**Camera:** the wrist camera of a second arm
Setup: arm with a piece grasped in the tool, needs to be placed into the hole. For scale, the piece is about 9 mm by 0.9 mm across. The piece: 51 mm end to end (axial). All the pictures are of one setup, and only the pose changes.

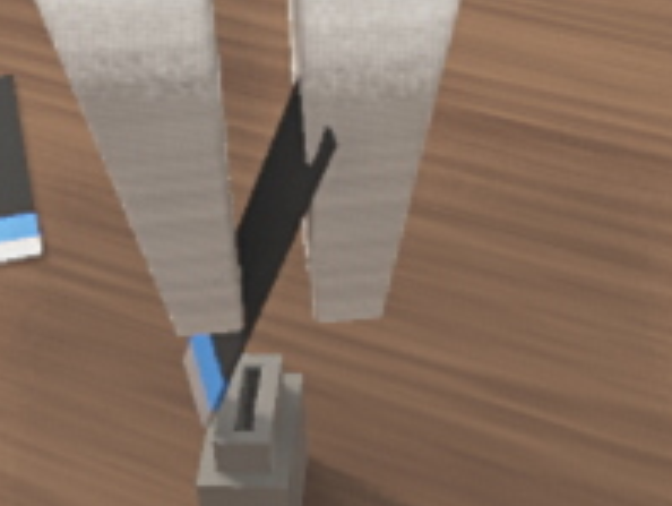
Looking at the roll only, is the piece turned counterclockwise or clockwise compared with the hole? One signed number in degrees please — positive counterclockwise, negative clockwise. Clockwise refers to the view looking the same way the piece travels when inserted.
24.2
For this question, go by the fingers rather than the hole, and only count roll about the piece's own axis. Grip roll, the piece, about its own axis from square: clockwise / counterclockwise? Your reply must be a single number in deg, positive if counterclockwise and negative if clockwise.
11.5
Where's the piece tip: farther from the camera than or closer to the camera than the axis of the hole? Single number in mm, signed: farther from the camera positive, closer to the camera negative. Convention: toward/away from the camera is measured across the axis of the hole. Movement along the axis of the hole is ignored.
-0.2
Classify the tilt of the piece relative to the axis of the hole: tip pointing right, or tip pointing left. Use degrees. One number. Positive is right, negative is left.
-16.0
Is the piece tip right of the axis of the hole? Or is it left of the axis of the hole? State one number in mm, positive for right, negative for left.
-5.8
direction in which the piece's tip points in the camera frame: [-0.27, 0.54, 0.80]
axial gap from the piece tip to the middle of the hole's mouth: 1.8 mm

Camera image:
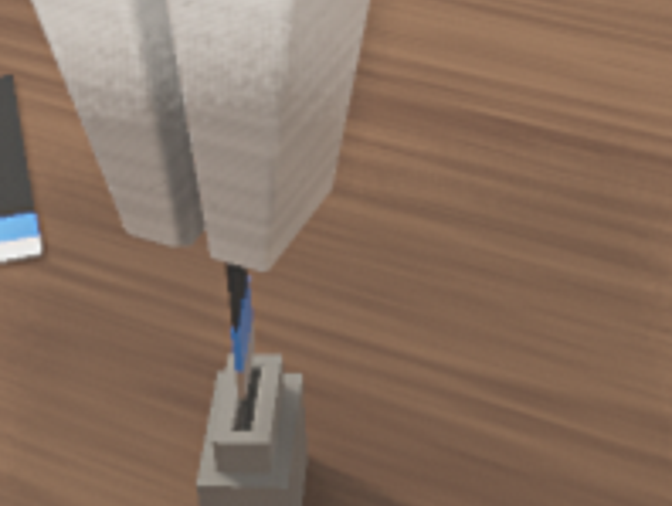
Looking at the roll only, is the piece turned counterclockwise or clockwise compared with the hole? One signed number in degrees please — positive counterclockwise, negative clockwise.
0.0
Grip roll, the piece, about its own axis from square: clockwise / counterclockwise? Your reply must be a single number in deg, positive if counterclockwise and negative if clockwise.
21.2
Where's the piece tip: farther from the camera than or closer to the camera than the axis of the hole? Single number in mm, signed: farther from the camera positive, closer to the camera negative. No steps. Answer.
0.2
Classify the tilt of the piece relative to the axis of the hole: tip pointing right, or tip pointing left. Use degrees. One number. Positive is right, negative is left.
0.1
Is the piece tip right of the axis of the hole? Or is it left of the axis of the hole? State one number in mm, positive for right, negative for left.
0.1
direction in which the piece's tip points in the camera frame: [0.05, 0.75, 0.66]
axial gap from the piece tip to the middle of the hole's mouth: 4.1 mm

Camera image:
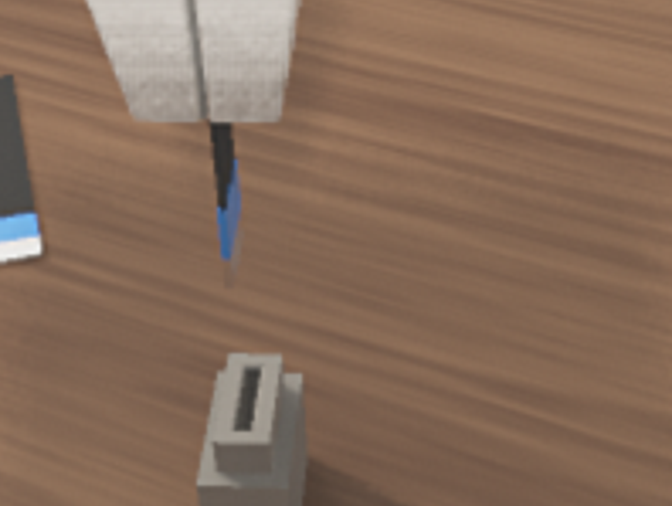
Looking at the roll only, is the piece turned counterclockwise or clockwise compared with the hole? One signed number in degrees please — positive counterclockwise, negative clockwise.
0.0
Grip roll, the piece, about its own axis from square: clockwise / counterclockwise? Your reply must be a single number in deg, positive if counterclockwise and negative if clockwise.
0.0
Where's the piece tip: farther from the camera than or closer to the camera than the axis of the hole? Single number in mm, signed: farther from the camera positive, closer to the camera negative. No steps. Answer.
0.0
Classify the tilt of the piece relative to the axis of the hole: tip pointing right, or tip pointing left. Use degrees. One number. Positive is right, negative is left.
0.0
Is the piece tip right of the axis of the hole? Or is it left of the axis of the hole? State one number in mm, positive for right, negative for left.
0.0
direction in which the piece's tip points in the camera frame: [0.05, 0.76, 0.65]
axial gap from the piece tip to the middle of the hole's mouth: 20.3 mm

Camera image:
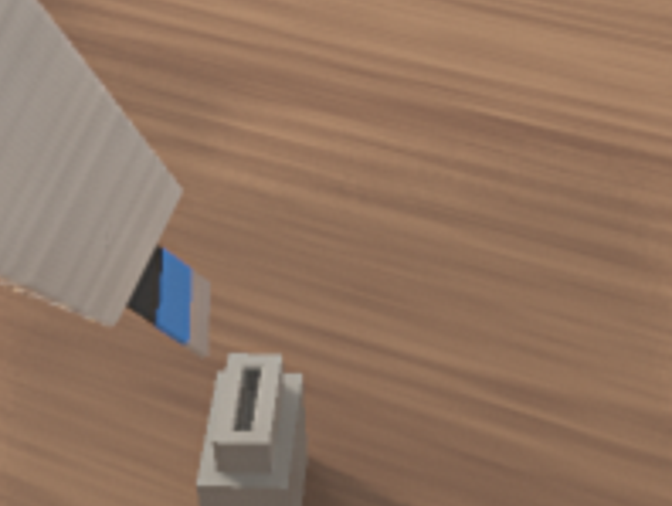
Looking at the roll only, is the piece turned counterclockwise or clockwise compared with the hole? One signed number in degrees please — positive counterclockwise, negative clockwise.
-2.0
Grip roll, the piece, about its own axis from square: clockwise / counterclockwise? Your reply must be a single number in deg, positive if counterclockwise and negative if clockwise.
28.3
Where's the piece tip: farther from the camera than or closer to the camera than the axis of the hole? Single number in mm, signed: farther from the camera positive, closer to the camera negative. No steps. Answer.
3.6
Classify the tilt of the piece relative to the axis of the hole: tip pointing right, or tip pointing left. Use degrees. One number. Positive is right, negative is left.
27.6
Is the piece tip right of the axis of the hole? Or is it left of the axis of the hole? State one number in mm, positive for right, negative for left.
-3.8
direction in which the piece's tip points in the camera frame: [0.46, 0.38, 0.80]
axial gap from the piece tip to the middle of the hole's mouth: 9.3 mm

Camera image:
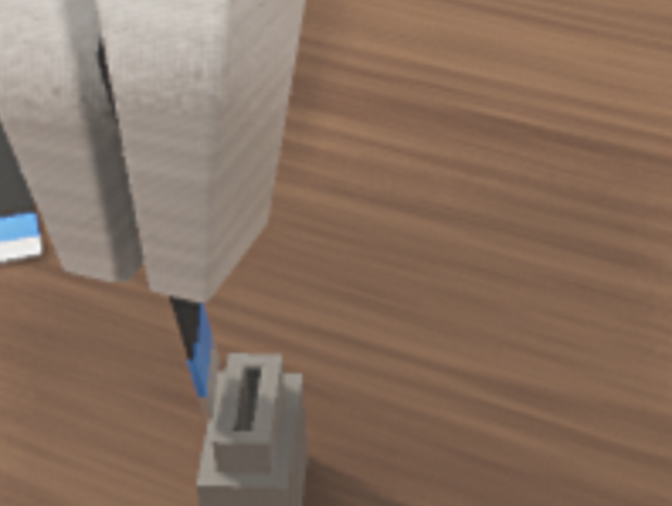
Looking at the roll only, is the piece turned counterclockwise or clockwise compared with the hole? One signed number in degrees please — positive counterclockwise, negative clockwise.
2.4
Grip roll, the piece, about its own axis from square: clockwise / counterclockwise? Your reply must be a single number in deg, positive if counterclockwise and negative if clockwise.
20.0
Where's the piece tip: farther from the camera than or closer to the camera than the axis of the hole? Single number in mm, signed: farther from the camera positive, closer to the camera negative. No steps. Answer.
0.7
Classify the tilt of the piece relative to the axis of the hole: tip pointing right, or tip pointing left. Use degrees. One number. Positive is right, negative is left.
6.2
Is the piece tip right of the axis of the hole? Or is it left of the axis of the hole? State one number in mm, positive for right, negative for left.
-4.0
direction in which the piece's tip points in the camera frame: [0.14, 0.68, 0.72]
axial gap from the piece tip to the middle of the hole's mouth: 1.3 mm

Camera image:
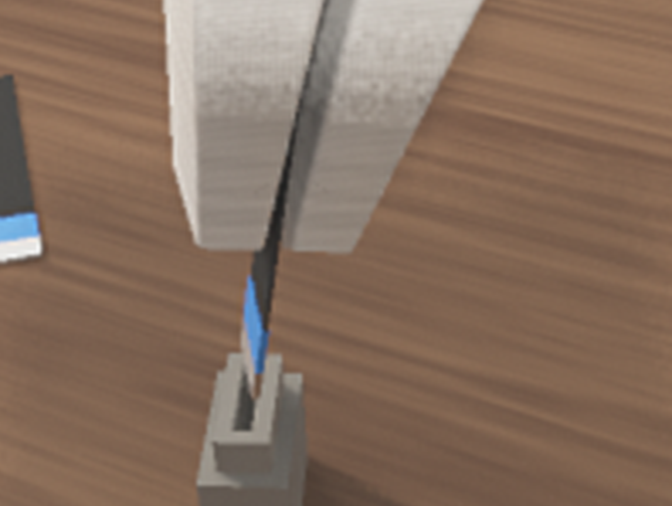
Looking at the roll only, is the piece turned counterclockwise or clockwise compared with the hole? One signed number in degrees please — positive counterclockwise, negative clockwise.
14.9
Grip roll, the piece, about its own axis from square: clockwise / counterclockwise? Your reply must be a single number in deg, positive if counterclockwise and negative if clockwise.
-2.2
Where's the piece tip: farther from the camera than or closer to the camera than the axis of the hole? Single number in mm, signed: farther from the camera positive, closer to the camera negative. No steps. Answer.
-2.0
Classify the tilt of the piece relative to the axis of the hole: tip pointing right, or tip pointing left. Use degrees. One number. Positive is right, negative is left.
-9.4
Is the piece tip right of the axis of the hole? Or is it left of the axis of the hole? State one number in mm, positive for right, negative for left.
0.5
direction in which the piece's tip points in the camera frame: [-0.12, 0.74, 0.66]
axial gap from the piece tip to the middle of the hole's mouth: 6.2 mm

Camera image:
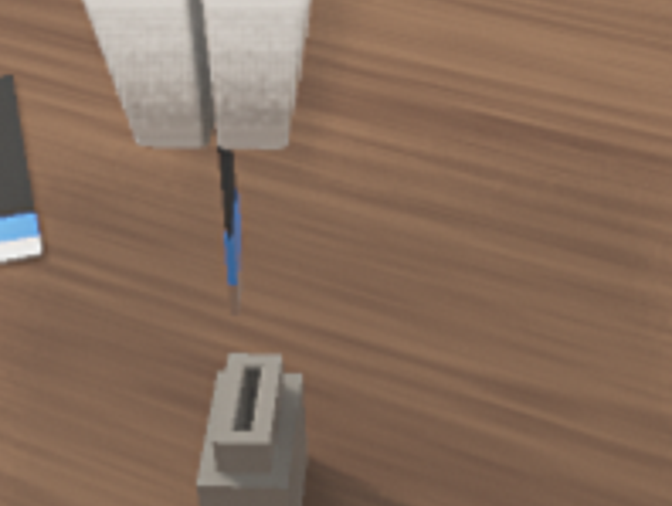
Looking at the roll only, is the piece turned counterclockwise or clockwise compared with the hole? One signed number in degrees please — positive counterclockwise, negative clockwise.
4.0
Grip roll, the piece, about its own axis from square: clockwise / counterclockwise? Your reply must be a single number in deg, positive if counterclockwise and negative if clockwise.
4.0
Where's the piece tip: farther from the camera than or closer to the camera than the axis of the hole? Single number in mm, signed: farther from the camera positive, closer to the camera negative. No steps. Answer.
0.3
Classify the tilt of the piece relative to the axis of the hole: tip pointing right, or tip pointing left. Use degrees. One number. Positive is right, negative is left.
-0.5
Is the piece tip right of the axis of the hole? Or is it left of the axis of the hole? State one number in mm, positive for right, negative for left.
0.0
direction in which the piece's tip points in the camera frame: [0.04, 0.78, 0.62]
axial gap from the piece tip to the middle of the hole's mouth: 16.2 mm

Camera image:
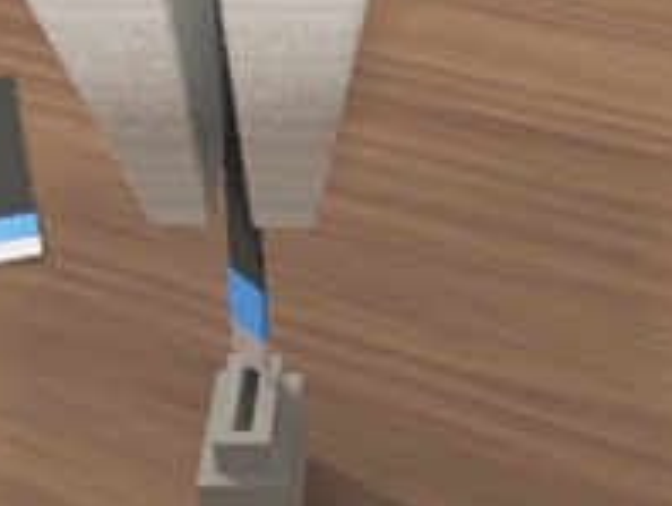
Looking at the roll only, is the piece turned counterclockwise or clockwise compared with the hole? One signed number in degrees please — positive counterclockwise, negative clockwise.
31.3
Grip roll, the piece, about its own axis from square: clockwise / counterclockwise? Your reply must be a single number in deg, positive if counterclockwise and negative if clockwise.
30.6
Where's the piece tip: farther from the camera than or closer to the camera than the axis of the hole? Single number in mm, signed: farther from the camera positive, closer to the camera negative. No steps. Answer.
1.6
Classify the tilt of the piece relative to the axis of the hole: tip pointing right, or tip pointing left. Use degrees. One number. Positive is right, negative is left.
-2.0
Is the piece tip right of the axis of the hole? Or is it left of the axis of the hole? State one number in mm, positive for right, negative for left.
0.8
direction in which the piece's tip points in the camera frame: [0.04, 0.93, 0.37]
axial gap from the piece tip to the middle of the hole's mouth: 4.1 mm
